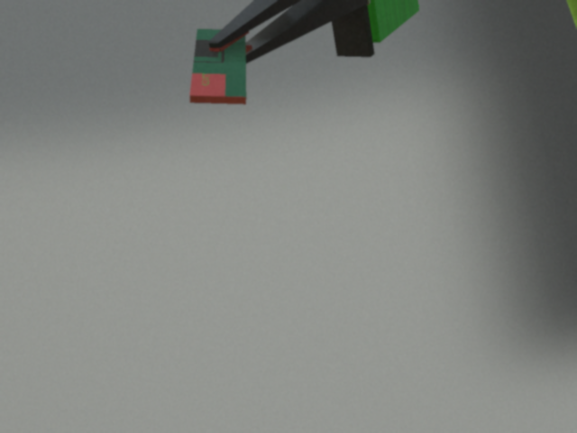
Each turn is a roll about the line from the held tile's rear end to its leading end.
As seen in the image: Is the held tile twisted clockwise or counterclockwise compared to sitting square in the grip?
clockwise
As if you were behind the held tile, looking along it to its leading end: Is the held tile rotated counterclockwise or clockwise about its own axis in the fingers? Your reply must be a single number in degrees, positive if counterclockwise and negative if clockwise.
13
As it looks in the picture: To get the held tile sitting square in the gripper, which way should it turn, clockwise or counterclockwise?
counterclockwise
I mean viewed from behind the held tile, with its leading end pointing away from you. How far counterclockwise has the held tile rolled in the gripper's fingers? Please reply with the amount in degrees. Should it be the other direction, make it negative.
13
